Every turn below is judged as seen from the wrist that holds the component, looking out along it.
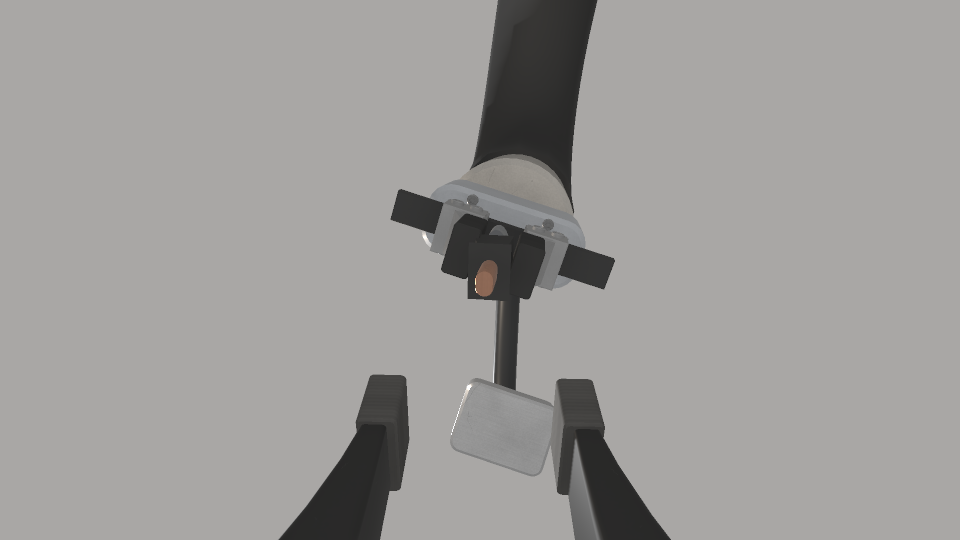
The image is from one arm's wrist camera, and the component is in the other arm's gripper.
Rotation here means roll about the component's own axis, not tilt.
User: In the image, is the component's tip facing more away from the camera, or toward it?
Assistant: toward
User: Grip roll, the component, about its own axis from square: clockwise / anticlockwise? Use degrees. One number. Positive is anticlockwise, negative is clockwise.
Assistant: -15.3
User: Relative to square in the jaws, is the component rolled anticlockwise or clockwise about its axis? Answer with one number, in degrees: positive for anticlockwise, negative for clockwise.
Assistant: -15.3
